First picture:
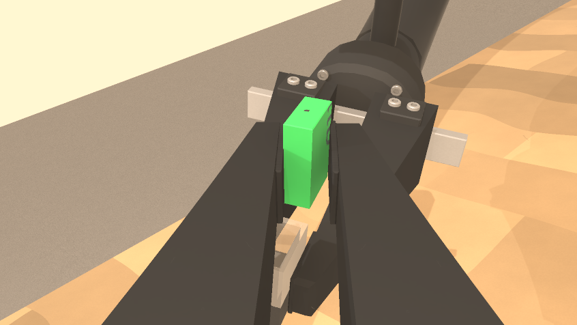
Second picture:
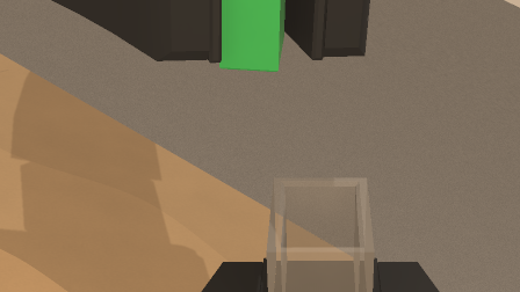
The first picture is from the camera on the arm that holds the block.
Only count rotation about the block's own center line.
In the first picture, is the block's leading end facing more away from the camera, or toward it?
Away

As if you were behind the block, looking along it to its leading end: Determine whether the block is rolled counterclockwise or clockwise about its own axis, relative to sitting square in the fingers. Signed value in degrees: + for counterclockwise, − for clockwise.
-18

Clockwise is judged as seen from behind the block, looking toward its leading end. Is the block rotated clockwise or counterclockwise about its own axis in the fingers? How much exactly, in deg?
Clockwise, 18°
